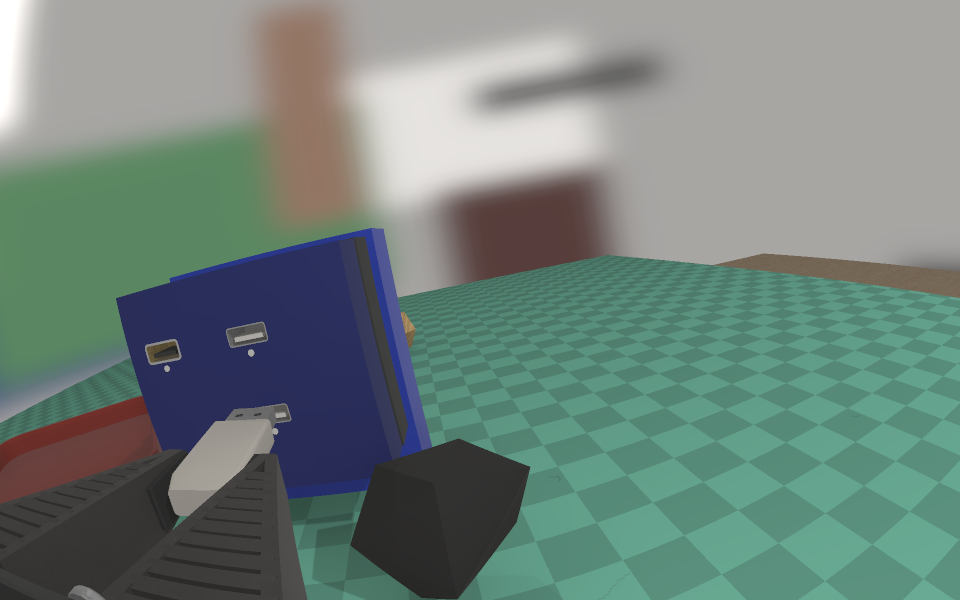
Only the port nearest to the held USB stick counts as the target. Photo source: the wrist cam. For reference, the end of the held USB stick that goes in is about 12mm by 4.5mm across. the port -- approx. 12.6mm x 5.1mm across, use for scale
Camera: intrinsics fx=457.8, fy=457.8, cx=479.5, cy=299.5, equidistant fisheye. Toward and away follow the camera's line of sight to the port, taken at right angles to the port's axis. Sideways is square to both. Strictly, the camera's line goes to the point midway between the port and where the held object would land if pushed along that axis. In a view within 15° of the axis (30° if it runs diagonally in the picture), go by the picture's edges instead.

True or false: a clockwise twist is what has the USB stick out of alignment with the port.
True
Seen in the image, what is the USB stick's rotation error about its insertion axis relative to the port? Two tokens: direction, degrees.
clockwise 8
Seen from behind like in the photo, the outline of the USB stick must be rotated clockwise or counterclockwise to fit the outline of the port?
counterclockwise
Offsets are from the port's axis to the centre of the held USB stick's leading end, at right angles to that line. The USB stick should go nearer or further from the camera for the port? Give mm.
Further, 2.9 mm.
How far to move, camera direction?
2.9 mm away from the camera.
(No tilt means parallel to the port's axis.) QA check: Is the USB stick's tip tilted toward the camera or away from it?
The tip is tilted 7° away from the camera.
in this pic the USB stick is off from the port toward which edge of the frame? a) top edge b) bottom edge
a
